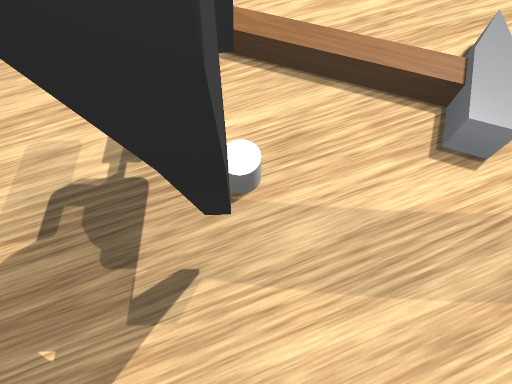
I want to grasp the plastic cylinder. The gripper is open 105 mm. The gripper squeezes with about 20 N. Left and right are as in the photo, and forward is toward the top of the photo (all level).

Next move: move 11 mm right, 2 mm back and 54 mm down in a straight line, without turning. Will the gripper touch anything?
Yes
